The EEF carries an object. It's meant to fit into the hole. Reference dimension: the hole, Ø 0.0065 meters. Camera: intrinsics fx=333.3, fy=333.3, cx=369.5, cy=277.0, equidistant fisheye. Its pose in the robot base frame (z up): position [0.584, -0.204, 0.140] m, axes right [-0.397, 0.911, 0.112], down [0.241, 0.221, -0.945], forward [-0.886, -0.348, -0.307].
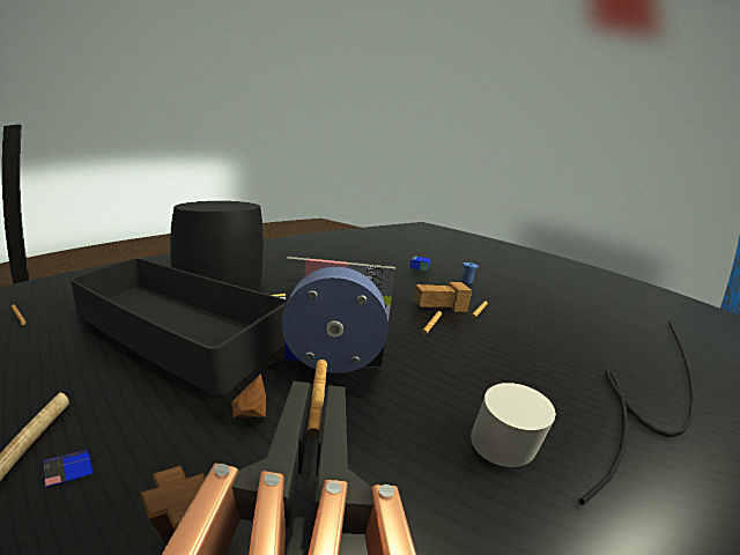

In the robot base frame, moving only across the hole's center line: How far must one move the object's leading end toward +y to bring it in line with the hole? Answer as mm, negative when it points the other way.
3.7
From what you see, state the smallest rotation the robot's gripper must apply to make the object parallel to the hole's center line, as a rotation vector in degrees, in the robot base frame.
[-1, 2, -2]
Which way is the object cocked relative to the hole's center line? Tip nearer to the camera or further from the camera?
further
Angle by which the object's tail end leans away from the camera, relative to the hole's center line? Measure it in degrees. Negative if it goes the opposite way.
-3
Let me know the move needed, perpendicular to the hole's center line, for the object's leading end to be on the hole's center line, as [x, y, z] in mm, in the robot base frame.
[-1.8, 3.7, -0.1]
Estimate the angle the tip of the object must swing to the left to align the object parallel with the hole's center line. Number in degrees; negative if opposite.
-1
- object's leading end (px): [321, 364]
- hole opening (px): [334, 329]
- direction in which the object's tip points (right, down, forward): [-0.07, -0.27, 0.96]
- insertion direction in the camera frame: [-0.03, -0.31, 0.95]
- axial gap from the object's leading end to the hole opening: 40.8 mm
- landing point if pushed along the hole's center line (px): [328, 329]
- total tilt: 3°
